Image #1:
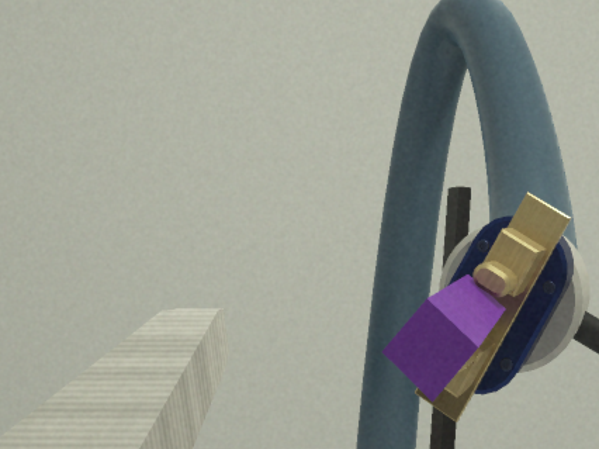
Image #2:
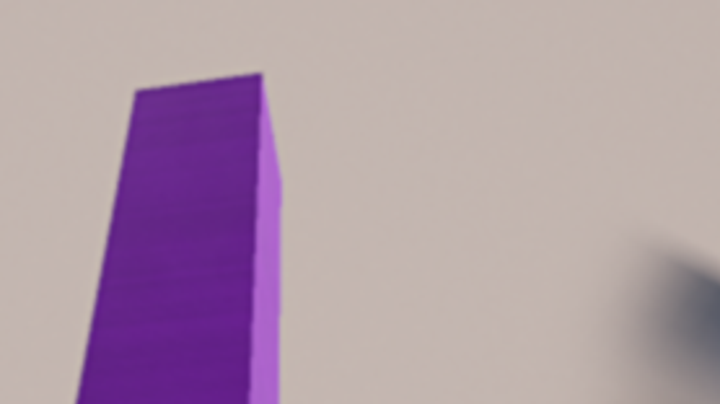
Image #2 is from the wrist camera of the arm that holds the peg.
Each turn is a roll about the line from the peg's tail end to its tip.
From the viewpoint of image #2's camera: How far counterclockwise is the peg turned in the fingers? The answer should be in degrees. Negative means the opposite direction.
+11
